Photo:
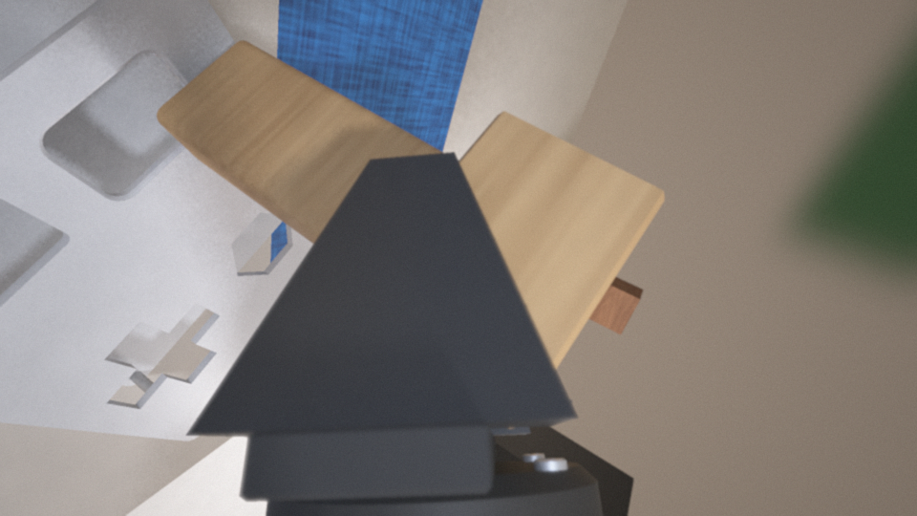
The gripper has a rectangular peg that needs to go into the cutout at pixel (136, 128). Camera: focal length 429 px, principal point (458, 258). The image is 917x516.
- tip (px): (224, 103)
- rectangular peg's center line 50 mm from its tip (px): (347, 183)
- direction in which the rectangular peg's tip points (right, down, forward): [-0.80, -0.52, 0.30]
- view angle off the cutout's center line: 32 degrees
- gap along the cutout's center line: 6.8 mm
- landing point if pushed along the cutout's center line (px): (209, 96)
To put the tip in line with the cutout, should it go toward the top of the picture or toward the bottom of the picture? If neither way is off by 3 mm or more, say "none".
down
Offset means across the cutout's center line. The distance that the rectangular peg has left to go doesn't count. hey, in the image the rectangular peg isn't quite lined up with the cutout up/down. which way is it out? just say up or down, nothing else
up
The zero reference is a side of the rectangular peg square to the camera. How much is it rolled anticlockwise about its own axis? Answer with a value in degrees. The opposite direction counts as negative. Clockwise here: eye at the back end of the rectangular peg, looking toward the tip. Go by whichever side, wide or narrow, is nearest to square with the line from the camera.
-17
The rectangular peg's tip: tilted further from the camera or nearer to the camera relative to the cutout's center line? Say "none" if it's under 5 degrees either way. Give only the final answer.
none
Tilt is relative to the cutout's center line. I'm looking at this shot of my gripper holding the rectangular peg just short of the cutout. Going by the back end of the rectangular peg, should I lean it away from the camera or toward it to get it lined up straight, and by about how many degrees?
Toward the camera, 2°
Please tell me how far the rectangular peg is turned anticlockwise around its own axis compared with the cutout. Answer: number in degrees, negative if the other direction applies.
2
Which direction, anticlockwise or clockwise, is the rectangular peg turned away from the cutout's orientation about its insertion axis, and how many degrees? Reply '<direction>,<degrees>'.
anticlockwise,2
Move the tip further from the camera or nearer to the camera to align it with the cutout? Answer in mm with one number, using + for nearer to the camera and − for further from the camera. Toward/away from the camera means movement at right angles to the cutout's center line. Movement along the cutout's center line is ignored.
13.6
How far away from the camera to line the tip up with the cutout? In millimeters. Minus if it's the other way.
-13.6
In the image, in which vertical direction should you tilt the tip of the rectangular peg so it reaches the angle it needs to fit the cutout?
Down
